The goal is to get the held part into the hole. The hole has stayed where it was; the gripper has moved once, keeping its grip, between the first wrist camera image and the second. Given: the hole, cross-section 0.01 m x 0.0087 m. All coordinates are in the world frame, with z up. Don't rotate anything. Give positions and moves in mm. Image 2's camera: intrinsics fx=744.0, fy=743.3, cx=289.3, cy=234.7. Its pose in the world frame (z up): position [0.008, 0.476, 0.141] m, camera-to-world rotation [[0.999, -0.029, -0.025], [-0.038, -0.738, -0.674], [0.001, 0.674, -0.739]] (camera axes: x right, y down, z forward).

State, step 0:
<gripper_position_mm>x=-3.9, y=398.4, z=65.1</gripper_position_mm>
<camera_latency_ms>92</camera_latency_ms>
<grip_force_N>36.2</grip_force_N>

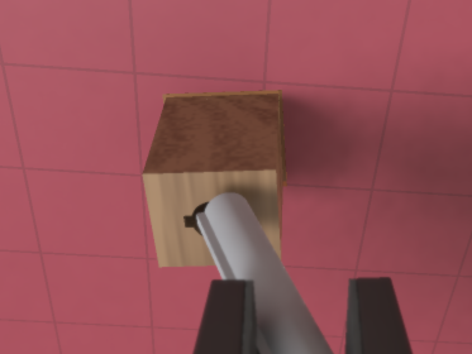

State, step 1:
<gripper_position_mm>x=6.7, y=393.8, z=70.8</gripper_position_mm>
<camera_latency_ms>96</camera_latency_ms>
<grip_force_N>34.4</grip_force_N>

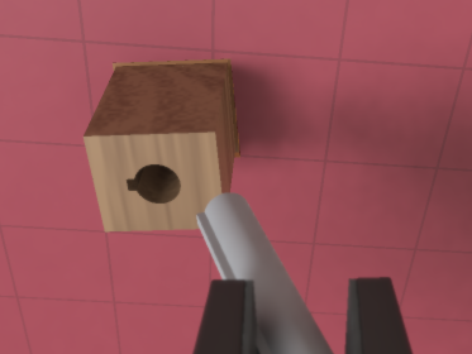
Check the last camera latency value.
96 ms
